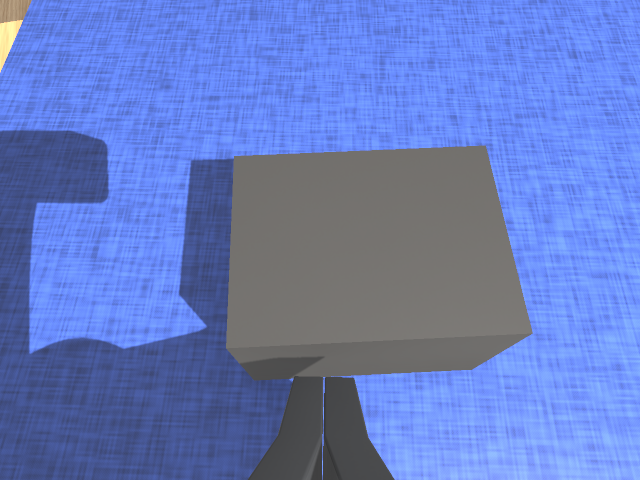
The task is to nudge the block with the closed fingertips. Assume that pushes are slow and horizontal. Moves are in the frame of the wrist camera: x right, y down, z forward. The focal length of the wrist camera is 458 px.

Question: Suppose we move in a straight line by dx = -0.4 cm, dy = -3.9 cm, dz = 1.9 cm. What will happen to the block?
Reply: It slides, and turns clockwise by about 25° (seen from above).

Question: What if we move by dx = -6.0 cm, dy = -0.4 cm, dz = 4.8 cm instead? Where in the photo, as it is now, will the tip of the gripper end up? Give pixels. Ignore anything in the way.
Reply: (164, 353)
